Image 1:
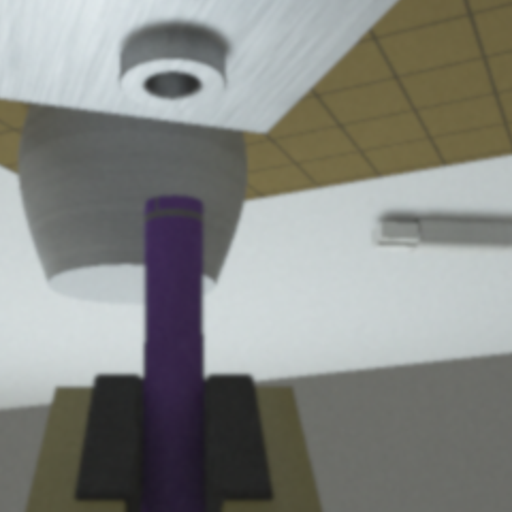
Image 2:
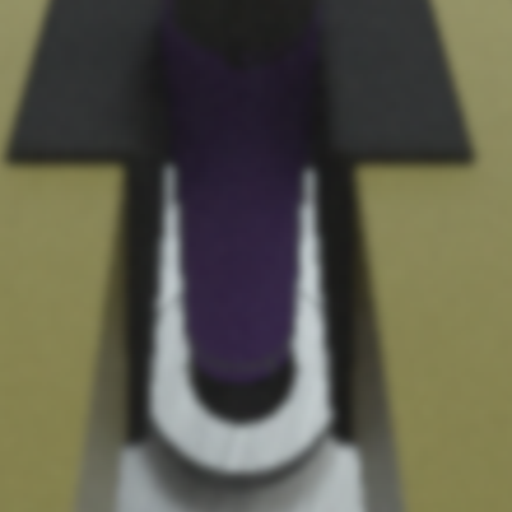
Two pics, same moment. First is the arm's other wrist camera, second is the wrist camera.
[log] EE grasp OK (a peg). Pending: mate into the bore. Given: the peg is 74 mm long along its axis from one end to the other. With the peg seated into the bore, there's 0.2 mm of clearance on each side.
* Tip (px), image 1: (173, 203)
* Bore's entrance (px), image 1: (172, 85)
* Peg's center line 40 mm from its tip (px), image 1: (173, 443)
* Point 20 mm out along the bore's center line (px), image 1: (172, 189)
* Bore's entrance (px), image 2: (242, 368)
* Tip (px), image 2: (239, 322)
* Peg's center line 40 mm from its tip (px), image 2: (239, 93)
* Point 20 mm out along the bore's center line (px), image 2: (242, 292)
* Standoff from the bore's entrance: 24.2 mm
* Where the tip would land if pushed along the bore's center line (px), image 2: (240, 412)
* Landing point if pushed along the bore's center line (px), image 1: (173, 74)

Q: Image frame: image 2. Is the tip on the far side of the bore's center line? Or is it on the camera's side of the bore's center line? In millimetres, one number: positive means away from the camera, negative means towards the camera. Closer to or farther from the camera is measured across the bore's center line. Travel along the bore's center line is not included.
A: -4.1

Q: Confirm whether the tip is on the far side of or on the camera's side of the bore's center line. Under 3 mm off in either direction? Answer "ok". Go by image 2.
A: Camera's side

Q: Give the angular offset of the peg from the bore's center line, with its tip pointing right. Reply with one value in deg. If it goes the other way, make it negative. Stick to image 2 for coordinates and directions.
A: 0

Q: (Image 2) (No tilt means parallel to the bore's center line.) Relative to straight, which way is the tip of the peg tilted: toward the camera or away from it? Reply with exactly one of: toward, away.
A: toward

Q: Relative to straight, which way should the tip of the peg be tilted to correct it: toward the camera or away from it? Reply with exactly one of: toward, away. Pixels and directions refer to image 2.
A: away

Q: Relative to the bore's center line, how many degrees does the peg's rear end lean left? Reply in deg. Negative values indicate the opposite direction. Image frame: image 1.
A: 0
